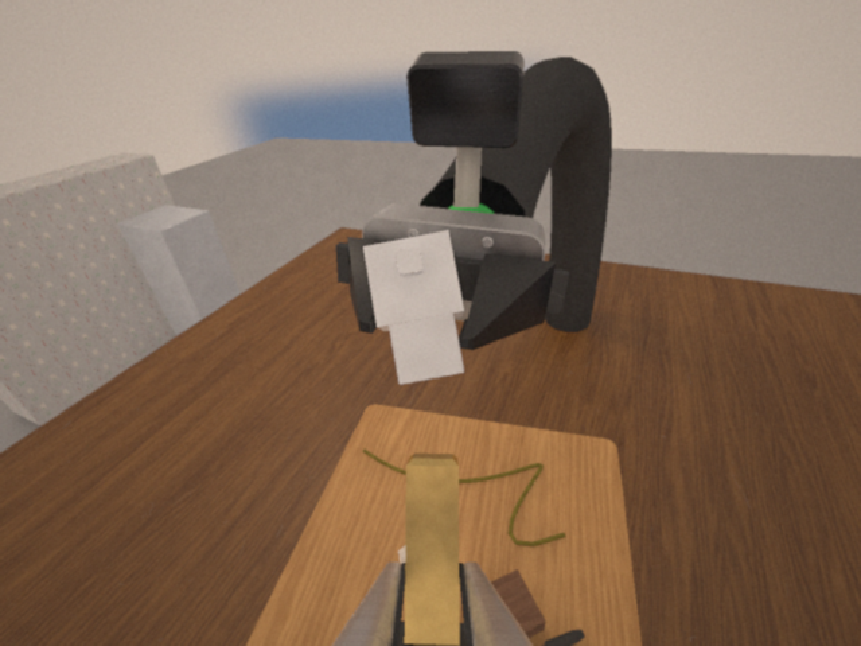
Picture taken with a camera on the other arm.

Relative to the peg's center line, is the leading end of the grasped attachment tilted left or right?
right
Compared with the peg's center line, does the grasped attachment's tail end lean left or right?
left
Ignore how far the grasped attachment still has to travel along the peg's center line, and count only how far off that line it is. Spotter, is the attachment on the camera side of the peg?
Yes
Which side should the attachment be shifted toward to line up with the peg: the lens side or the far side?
the far side
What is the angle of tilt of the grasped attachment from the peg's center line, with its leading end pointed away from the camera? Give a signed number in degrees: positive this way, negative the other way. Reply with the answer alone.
-1
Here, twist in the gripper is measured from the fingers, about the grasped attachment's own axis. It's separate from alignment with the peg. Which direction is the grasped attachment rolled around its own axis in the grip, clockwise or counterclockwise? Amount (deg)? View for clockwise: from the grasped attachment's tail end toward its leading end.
counterclockwise, 8°
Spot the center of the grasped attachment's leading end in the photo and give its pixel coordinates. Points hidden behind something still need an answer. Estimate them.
(432, 377)
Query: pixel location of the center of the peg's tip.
(433, 455)
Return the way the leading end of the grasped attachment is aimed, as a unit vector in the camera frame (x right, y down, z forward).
[0.18, 0.98, -0.11]
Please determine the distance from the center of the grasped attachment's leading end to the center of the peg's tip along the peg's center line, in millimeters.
27.6 mm
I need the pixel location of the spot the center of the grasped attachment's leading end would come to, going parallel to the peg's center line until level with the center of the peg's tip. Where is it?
(432, 458)
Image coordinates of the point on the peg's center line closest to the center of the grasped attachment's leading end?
(433, 377)
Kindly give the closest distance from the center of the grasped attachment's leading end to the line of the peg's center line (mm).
4.4 mm
